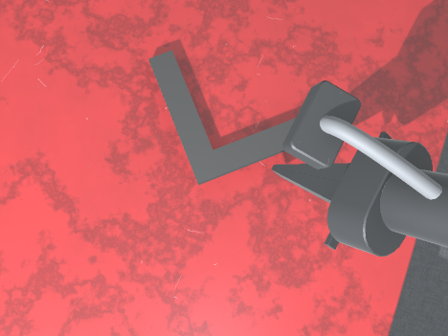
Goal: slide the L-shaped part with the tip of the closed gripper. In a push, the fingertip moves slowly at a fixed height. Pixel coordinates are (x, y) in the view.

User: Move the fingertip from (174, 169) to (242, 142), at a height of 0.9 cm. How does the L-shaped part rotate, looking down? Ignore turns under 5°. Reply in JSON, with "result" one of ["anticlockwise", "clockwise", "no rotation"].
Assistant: {"result": "anticlockwise"}
